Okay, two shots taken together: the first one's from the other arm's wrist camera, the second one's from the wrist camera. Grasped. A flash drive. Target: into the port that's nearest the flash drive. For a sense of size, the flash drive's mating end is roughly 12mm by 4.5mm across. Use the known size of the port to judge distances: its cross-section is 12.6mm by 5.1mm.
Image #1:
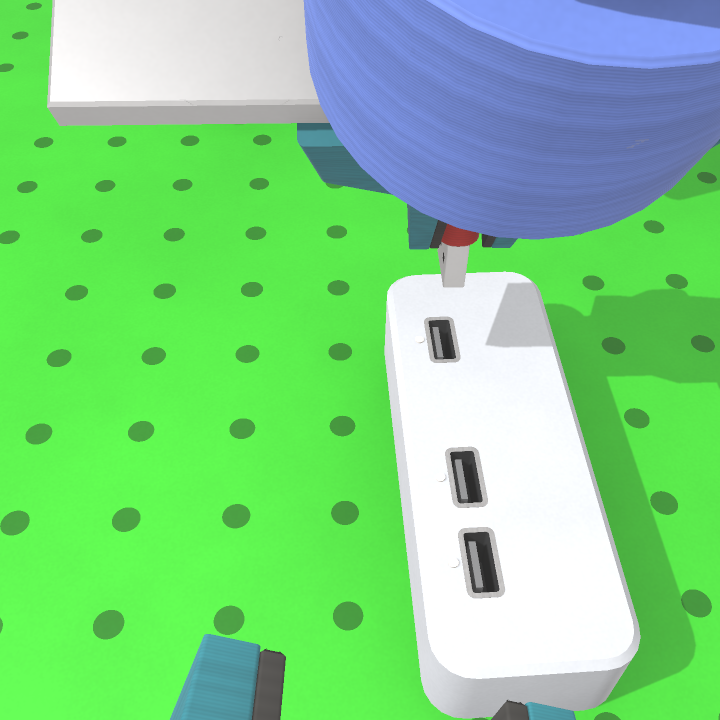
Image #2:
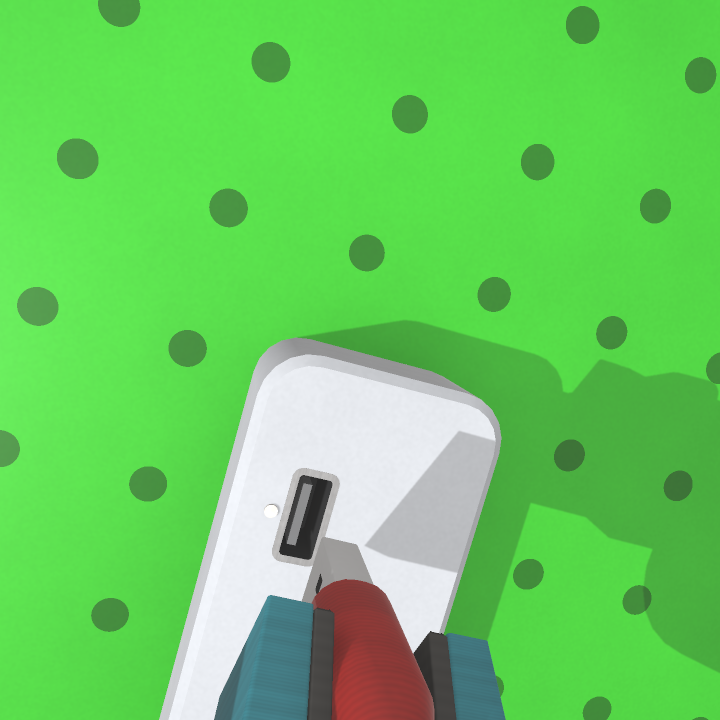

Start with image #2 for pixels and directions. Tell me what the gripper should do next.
It's lined up and straight, so guide it straight in.
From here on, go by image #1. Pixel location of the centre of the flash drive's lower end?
(450, 269)
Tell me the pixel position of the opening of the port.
(441, 339)
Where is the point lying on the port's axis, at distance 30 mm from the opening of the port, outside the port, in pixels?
(453, 241)
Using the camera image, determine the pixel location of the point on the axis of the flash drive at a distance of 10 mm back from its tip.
(454, 233)
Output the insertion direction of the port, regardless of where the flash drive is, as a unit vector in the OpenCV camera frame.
[-0.02, 0.66, 0.75]
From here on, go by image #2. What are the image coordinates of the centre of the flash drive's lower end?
(324, 587)
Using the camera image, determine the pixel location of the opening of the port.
(305, 517)
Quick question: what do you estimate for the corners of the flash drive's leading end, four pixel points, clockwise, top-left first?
(321, 535), (358, 543), (328, 637), (291, 630)
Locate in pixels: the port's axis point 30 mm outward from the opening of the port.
(333, 622)
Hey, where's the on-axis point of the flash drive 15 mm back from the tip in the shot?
(344, 660)
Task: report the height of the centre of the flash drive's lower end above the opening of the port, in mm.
22.2
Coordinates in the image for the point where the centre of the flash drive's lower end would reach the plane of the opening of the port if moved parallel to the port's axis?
(306, 517)
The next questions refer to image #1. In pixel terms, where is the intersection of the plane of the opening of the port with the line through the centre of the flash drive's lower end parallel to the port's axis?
(442, 338)
